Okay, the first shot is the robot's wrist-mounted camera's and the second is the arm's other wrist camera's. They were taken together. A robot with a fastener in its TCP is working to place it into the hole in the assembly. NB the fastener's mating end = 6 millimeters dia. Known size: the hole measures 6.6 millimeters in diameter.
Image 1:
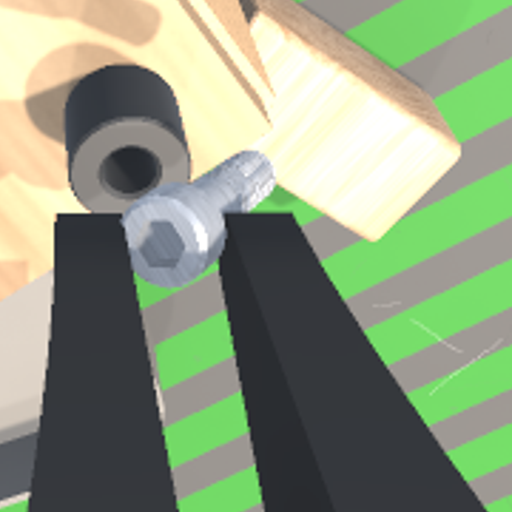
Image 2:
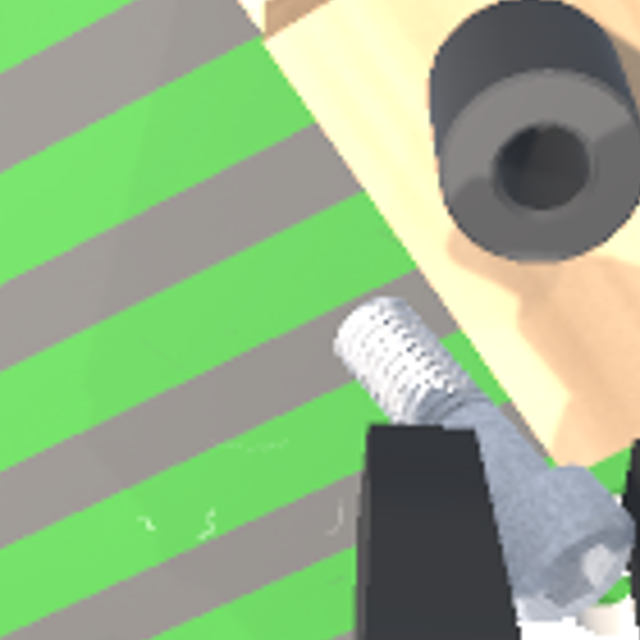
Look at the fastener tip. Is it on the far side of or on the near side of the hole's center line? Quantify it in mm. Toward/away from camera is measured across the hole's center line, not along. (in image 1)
Near side, 3 mm

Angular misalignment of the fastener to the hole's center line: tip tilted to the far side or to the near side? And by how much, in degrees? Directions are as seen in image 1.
Far side, 21.0 degrees

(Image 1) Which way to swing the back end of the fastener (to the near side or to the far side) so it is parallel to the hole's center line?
Far side

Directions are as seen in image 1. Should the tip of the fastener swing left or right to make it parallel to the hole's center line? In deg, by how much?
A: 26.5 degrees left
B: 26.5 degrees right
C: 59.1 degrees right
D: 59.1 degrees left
A

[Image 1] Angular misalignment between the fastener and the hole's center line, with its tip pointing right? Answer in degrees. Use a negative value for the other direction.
26.5
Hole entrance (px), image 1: x=130, y=172
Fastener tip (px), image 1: x=251, y=174
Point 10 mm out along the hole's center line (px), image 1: x=137, y=217
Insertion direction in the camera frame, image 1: [-0.03, -0.55, 0.83]
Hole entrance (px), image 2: x=545, y=172
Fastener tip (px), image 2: x=371, y=328
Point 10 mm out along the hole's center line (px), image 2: x=561, y=236
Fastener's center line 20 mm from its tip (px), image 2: x=539, y=527
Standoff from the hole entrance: 12 mm
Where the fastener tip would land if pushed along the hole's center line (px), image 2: x=365, y=246
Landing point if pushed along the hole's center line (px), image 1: x=235, y=122

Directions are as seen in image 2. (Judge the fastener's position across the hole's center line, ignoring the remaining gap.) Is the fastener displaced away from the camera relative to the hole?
Yes

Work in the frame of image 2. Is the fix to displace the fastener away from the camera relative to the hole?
No
